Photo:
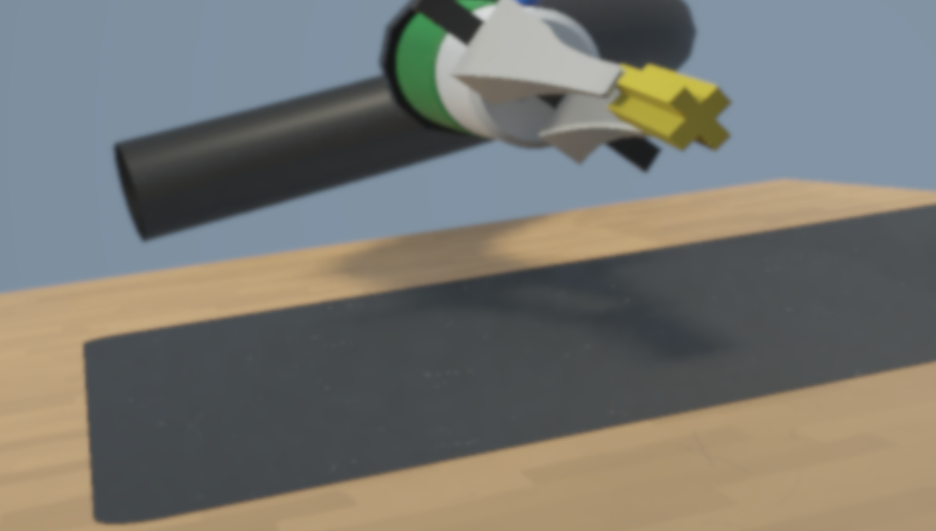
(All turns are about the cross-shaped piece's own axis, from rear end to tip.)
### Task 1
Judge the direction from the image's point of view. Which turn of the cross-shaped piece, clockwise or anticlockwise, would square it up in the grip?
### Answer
Anticlockwise
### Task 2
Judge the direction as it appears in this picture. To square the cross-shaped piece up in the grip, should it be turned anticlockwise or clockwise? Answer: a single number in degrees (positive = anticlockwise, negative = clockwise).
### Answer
10.0
